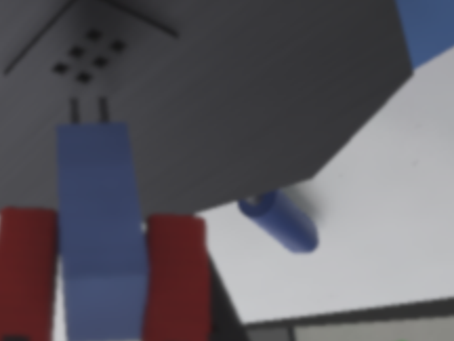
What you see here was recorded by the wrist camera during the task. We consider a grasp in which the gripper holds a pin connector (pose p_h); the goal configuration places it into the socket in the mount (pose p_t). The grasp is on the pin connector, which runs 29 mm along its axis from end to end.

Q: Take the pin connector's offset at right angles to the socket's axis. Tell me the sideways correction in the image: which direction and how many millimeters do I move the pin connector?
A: Right, 0.6 mm
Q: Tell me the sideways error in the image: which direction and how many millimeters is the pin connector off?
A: Left, 0.6 mm
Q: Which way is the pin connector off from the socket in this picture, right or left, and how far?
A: Left, 0.6 mm
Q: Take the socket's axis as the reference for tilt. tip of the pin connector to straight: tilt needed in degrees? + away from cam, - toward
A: -16°
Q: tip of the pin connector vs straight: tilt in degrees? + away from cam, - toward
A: +16°
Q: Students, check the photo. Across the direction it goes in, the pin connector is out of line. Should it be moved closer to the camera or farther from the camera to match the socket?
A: Closer
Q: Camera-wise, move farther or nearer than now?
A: Nearer
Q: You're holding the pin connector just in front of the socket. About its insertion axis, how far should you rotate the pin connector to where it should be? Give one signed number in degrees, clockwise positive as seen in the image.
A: +35°
